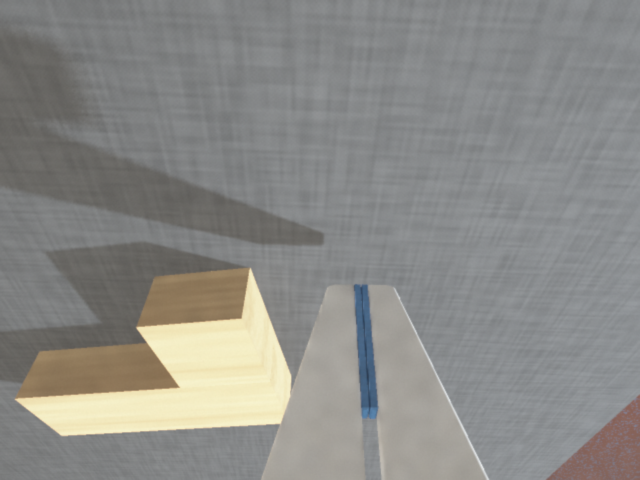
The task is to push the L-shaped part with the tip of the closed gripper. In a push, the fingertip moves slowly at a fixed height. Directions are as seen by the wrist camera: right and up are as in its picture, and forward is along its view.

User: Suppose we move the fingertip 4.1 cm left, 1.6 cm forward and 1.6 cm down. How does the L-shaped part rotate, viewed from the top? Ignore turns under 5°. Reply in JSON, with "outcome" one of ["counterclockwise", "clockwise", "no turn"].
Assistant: {"outcome": "counterclockwise"}

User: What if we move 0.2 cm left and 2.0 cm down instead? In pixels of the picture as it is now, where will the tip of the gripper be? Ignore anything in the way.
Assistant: (354, 367)

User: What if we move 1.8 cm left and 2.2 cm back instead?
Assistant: (280, 301)

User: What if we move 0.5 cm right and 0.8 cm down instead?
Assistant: (378, 321)
